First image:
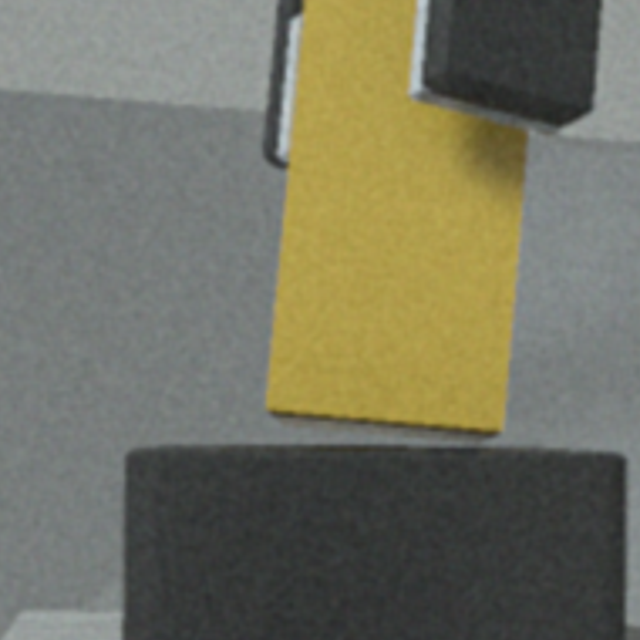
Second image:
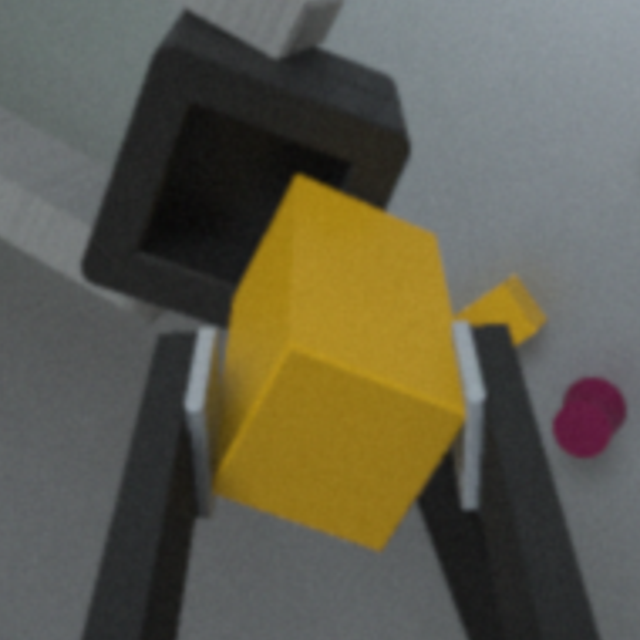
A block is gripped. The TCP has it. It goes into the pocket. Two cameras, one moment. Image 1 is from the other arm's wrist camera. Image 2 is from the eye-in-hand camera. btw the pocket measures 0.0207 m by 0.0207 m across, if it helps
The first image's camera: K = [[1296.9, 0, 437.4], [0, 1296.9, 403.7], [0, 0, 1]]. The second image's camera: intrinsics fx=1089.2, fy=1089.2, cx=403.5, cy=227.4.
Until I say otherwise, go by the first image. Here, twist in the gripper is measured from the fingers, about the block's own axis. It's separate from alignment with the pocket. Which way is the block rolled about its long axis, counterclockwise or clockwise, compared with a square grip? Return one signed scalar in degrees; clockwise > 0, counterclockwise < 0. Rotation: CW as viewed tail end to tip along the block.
27
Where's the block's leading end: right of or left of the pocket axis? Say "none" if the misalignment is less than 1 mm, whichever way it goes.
right
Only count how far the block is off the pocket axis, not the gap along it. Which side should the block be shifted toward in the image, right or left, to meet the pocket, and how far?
Left, 1 mm
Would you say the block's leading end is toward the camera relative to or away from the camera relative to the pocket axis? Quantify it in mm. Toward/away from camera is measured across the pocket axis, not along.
13 mm away
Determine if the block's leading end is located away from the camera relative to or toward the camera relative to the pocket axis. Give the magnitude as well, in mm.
13 mm away
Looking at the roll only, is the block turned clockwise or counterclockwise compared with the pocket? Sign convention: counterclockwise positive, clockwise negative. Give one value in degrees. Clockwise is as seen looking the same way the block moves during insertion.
-4
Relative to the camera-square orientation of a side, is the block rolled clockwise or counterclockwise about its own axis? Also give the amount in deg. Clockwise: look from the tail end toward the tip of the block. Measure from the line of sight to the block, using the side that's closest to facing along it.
1 degree counterclockwise
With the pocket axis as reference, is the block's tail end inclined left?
no
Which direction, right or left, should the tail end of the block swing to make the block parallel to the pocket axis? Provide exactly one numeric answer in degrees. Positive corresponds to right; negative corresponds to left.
-5
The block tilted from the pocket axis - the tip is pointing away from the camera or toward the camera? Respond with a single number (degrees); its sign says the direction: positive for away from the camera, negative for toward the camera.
-3
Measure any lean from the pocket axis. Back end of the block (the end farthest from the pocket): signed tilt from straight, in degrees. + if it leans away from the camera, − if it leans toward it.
3°
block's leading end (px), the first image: x=382, y=430
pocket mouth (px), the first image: x=366, y=447
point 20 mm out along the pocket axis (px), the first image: x=368, y=190
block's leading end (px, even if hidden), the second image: x=334, y=264
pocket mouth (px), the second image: x=244, y=210
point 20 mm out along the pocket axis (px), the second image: x=231, y=273
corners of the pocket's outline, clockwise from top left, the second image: x=192, y=106, x=350, y=166, x=291, y=306, x=138, y=253
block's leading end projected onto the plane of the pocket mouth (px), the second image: x=333, y=260
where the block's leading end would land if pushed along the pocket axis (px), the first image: x=382, y=445
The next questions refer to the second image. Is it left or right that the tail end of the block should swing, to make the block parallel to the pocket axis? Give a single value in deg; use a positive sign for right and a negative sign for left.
-1
